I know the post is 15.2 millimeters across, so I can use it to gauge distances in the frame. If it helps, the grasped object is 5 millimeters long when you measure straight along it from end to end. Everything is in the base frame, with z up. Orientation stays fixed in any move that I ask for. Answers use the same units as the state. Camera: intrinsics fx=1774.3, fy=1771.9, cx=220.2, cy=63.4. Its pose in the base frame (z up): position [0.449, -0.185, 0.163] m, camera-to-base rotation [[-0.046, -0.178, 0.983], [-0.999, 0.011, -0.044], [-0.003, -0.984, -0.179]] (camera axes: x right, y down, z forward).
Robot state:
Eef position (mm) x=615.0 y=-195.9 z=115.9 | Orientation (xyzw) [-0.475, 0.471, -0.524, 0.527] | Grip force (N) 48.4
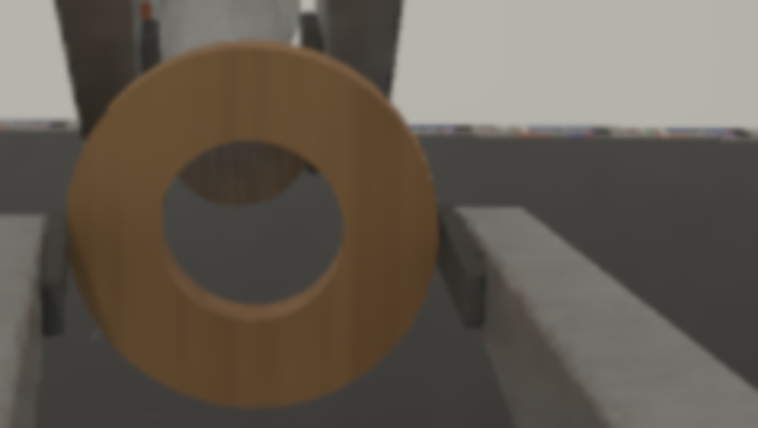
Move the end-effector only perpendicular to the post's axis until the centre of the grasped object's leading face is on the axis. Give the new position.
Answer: x=614.4 y=-195.0 z=120.7

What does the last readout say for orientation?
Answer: [-0.475, 0.471, -0.524, 0.527]
